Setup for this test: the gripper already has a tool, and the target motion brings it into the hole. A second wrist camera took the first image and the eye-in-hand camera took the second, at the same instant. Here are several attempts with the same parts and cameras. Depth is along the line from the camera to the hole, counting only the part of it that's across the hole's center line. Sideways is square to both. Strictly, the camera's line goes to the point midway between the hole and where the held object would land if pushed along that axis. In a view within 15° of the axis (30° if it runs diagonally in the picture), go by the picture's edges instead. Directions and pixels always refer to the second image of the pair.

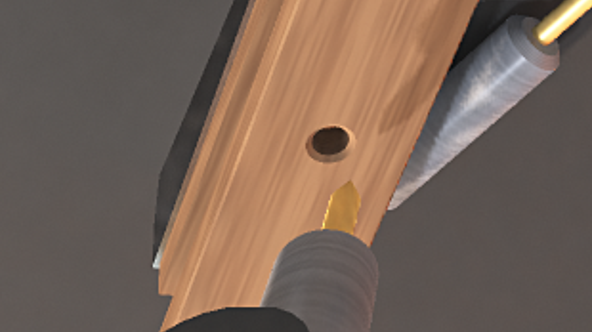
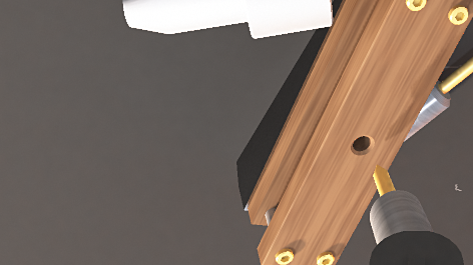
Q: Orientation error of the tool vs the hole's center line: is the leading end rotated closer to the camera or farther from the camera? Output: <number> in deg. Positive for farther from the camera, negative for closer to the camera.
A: +19
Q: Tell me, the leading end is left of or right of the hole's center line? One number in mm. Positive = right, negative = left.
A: +1.2
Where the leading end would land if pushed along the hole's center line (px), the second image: [368, 148]

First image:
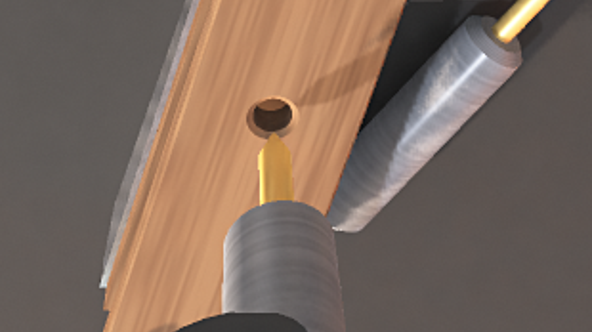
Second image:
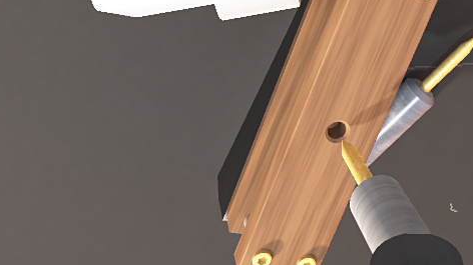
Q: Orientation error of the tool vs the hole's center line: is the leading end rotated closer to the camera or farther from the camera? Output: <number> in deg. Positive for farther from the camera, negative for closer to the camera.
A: 0
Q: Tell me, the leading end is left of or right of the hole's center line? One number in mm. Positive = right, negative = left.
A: 0.0
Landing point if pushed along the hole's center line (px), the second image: [337, 131]

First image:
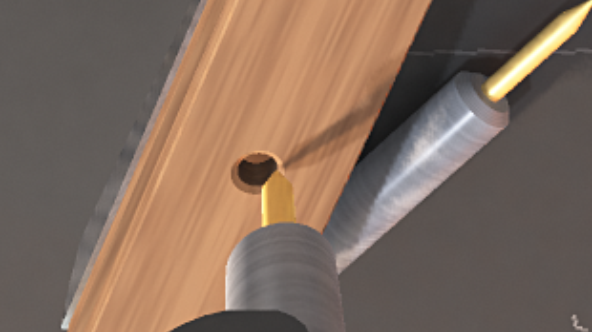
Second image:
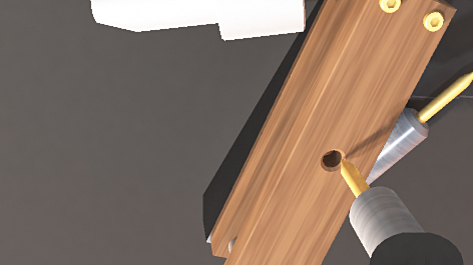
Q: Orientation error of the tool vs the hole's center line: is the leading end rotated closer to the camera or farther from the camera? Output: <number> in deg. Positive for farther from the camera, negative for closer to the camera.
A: +5
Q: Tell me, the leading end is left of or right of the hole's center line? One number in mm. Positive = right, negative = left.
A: +2.2
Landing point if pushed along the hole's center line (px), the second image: [341, 160]

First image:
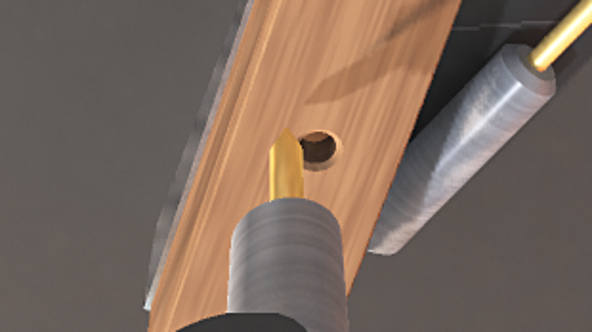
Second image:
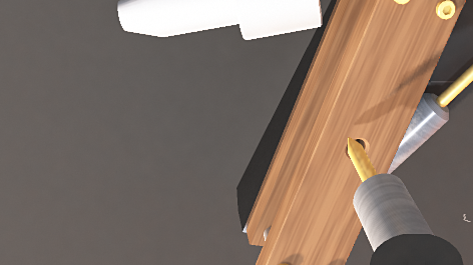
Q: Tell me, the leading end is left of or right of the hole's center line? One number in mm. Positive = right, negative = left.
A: -0.5
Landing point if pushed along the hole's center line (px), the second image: [344, 130]

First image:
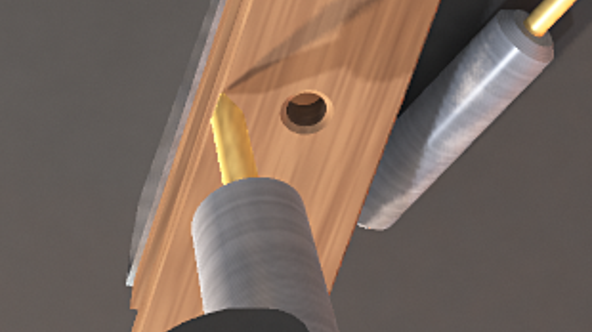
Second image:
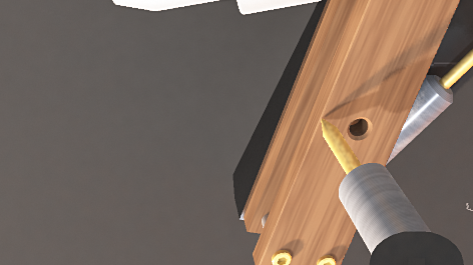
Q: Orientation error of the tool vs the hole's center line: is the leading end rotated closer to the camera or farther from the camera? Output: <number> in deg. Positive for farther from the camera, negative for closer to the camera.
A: -9
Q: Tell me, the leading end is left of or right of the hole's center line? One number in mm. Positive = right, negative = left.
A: -7.5
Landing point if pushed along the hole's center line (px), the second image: [321, 118]
